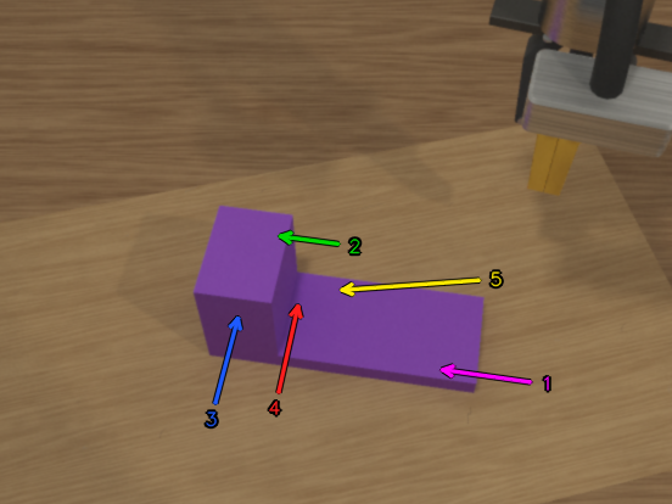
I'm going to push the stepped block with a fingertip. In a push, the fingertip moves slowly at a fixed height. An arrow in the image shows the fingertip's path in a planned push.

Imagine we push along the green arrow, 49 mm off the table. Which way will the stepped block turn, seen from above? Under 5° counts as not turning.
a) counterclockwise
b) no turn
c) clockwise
a
